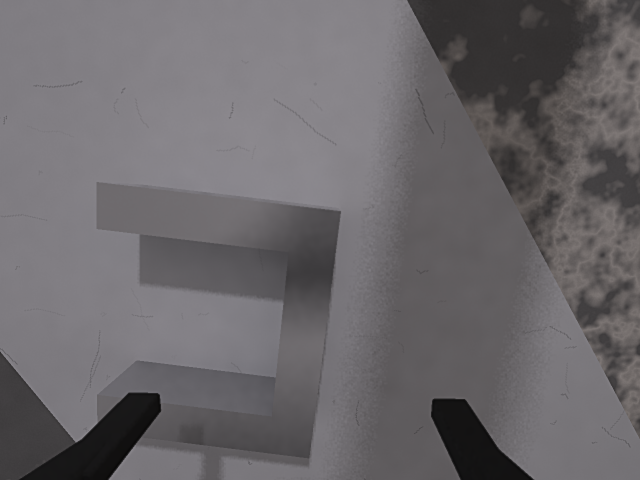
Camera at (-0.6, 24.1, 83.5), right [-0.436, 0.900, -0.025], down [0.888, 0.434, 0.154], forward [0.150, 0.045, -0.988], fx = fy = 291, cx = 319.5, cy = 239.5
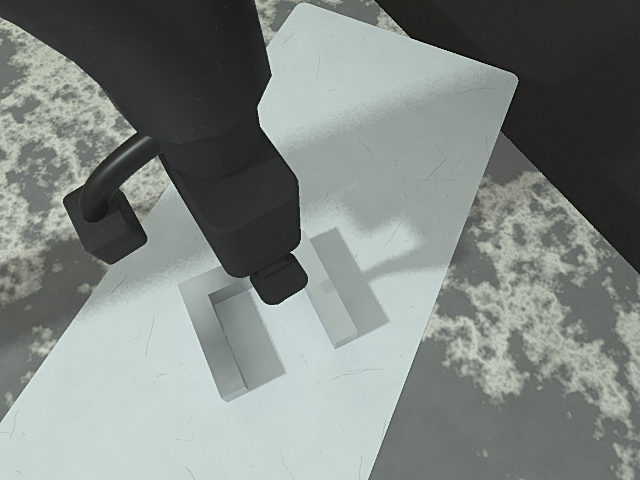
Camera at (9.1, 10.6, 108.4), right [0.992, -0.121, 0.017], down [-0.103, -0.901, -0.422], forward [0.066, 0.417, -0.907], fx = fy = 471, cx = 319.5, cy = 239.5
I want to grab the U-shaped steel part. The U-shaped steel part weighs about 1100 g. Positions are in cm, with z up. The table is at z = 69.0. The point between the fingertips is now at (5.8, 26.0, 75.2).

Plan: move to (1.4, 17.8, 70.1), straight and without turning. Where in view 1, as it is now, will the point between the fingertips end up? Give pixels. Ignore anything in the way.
(185, 175)

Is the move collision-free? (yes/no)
no

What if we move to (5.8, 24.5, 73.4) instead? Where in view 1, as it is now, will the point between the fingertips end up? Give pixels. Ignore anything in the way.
(264, 354)

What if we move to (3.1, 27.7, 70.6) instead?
(362, 303)
